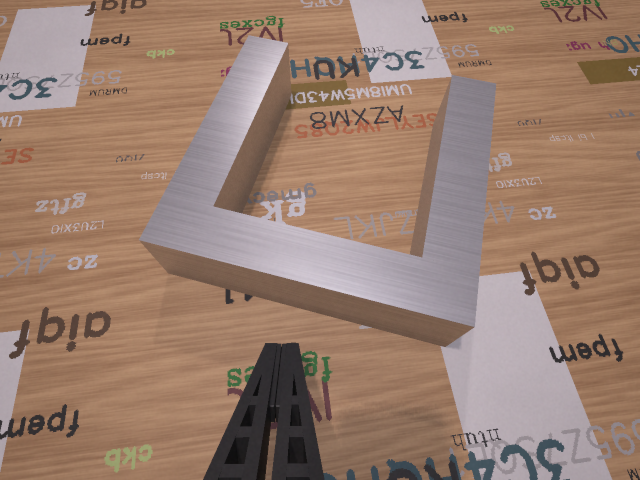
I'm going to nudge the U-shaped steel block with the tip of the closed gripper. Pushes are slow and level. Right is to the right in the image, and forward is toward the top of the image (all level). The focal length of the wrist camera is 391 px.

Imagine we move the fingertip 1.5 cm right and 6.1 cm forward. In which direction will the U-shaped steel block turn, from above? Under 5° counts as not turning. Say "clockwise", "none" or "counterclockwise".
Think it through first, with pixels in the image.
The push goes from (282, 350) to (326, 194).
In the image, it goes mostly up.
The center of mass is at (330, 197).
The push's line passes through the center of mass.
Pushing up, through the center of mass, slides it with almost no turn.
Answer: none

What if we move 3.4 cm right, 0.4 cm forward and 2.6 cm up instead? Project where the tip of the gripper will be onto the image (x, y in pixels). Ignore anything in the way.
(402, 317)

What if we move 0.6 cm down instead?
(283, 353)

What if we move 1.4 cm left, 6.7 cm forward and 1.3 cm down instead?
(258, 198)
